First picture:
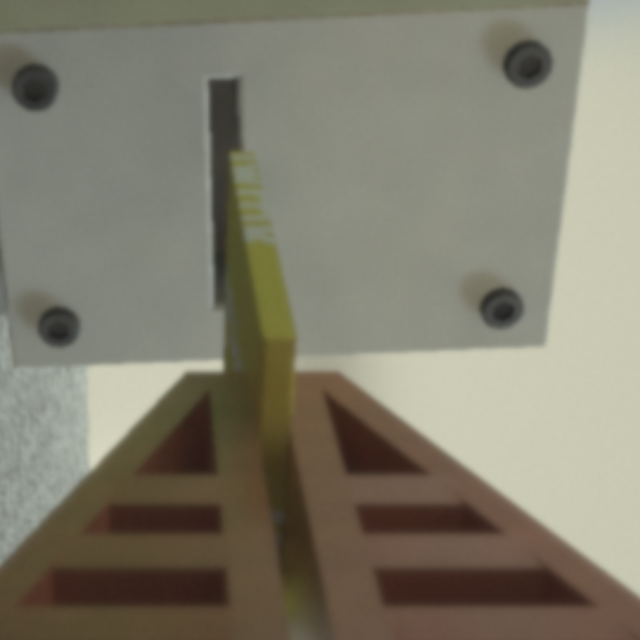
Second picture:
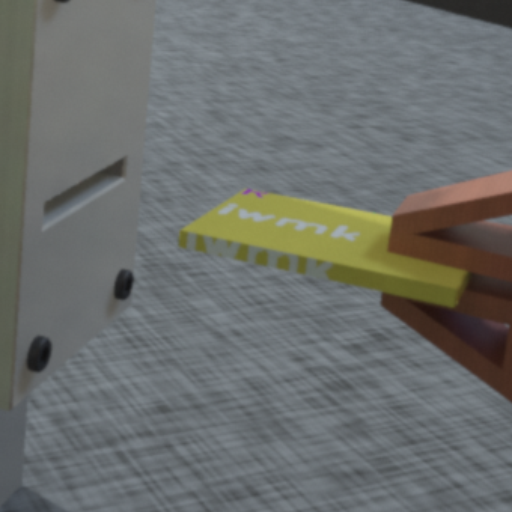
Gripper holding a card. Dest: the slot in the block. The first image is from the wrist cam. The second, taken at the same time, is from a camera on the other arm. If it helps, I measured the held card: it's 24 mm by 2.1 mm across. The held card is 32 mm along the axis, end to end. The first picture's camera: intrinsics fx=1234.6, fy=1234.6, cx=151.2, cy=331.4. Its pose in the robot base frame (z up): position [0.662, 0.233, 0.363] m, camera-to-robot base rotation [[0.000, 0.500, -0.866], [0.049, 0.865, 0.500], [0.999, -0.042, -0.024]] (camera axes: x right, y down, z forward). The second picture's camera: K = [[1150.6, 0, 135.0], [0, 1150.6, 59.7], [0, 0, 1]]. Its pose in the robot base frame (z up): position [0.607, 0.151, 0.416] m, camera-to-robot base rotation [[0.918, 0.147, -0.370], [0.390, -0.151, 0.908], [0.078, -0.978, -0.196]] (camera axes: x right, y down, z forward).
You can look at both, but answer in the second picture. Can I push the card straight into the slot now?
No. Twist the card 3° anticlockwise, as seen from its rear end. Then slide it straight in.
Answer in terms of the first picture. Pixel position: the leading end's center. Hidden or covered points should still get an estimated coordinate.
(237, 278)
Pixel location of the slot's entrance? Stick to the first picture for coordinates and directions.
(225, 198)
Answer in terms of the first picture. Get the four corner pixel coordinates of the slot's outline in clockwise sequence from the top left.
(207, 80), (238, 78), (241, 305), (213, 307)
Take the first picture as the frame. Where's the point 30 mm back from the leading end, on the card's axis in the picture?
(268, 478)
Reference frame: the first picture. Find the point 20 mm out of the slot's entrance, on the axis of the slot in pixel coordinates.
(237, 292)
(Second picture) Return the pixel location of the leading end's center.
(213, 215)
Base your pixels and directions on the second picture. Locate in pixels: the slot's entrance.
(88, 190)
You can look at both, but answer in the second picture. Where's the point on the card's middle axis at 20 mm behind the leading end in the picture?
(369, 247)
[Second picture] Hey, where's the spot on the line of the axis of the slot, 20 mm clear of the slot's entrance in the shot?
(231, 220)
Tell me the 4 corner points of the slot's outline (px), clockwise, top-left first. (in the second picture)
(45, 204), (126, 158), (124, 177), (44, 227)
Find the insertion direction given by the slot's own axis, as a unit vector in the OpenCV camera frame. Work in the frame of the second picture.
[-0.92, -0.15, 0.37]
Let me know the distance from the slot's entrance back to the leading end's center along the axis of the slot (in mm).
18 mm
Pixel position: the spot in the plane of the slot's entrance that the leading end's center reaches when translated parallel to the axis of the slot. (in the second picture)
(88, 189)
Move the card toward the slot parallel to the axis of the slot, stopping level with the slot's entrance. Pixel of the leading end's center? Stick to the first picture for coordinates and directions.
(226, 198)
